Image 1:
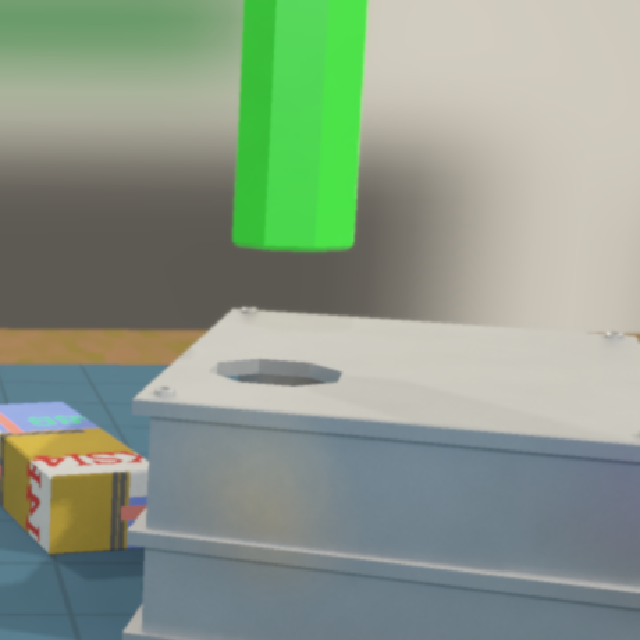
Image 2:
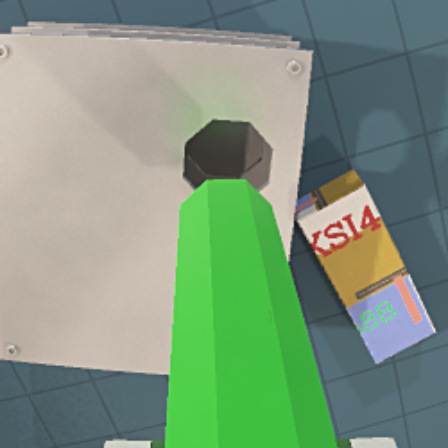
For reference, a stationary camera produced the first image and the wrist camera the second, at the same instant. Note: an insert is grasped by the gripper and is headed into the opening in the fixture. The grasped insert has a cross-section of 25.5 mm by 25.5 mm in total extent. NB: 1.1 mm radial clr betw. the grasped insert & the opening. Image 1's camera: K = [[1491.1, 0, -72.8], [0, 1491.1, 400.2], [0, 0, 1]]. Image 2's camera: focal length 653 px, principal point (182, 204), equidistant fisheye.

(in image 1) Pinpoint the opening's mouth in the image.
(275, 371)
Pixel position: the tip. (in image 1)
(292, 246)
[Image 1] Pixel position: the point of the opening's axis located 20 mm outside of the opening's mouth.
(281, 282)
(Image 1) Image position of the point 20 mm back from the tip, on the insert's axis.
(297, 155)
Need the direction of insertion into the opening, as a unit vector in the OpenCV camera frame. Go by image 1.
[-0.01, 0.97, 0.23]
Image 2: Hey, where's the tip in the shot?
(225, 221)
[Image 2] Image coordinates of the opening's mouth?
(227, 163)
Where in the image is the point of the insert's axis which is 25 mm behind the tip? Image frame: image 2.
(229, 260)
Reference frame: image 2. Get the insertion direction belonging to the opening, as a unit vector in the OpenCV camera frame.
[0.03, -0.34, 0.94]
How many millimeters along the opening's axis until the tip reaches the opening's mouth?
27 mm
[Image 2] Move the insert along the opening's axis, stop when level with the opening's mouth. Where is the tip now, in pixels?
(222, 190)
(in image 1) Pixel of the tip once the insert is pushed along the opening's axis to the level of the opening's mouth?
(285, 364)
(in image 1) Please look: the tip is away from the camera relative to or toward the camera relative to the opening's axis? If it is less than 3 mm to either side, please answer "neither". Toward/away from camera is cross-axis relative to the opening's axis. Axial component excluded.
Away
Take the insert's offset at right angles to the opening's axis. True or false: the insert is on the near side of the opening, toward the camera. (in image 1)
False
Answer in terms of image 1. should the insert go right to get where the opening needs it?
no
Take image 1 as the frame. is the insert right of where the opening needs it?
yes
